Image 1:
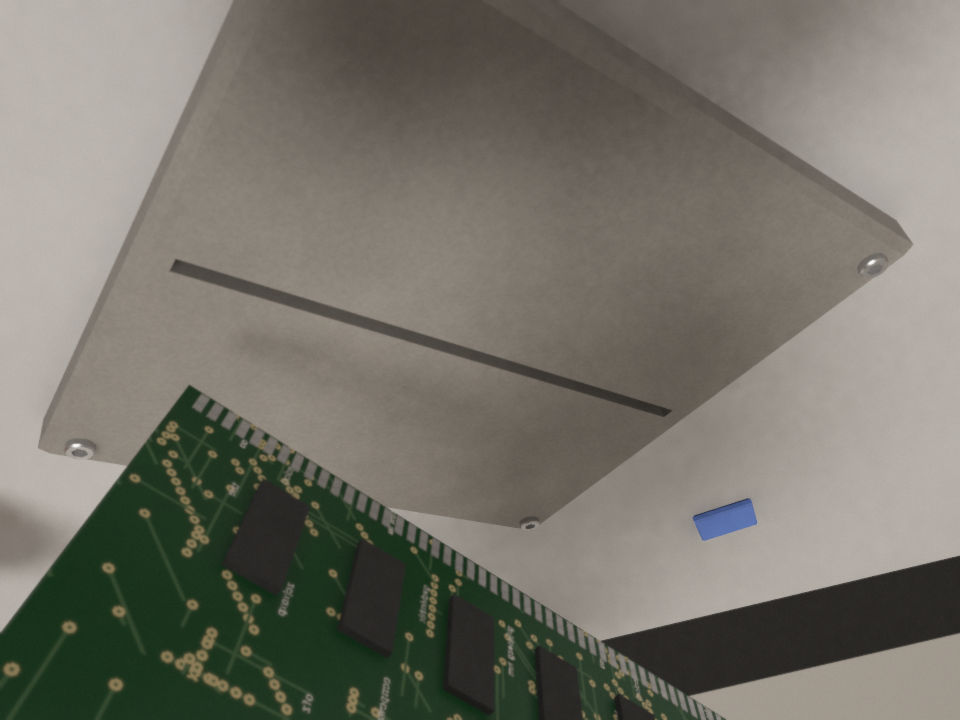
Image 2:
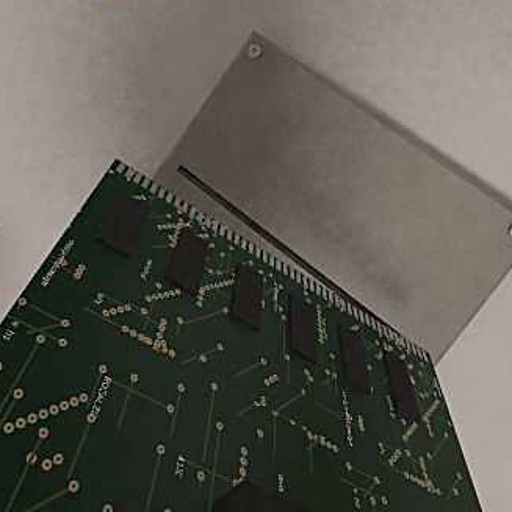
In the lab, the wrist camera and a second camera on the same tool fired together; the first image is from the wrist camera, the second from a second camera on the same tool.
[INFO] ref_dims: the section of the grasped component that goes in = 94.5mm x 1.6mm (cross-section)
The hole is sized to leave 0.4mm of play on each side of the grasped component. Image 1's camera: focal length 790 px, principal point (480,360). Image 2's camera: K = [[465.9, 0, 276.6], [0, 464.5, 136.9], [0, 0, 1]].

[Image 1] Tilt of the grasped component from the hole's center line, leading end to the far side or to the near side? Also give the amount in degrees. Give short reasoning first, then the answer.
If it were straight, the grasped component would be seen about 68° from end-on
It's seen about 40° from end-on
Its back end leans 68 - 40 = 28° to the near side, so its leading end points to the far side
=> 28° to the far side
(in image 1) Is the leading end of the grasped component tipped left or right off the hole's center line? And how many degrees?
7° right
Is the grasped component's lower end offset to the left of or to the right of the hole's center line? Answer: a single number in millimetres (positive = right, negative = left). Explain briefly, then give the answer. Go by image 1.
Leading end at (483,572), hole at (470,354)
Gap along the axis ≈ 34.9 mm
Pushed straight in, it lands at (447,375)
Its miss has a component of 26.5 px left
Scale that way ≈ 6.06 px/mm
Offset = 26.5 / 6.06 = 4.4 mm
=> -4.4
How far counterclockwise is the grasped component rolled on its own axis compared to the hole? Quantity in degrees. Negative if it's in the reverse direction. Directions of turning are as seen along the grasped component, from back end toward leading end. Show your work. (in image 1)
Across its leading end, its midline runs from (203,398) to (711,714)
Matched to the hole, that would run from (189,420) to (728,699)
So it's rolled about 5° clockwise
=> -5
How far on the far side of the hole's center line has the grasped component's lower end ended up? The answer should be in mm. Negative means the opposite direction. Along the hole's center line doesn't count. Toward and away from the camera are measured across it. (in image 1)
4.6
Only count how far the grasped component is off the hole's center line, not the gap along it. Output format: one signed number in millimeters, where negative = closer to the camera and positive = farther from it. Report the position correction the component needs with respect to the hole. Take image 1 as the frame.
-4.6
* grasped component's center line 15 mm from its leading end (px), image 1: (482,653)
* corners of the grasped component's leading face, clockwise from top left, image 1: (206,394), (714,711), (707,717), (200,403)
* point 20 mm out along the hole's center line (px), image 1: (492,459)
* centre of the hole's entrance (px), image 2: (293,256)
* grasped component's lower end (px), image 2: (287,267)
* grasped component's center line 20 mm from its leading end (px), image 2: (288,334)
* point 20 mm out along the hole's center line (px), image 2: (282,272)
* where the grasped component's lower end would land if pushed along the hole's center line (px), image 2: (306,241)
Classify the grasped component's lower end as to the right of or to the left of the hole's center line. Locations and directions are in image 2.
right
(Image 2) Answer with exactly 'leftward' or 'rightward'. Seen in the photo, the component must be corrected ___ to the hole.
leftward
